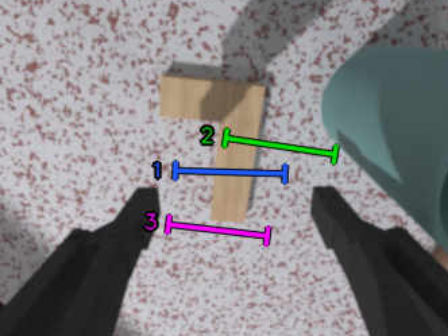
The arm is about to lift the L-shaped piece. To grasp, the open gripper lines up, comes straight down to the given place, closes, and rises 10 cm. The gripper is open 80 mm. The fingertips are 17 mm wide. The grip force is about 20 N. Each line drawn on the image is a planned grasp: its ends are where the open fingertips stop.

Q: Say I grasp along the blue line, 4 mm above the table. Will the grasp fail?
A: No.
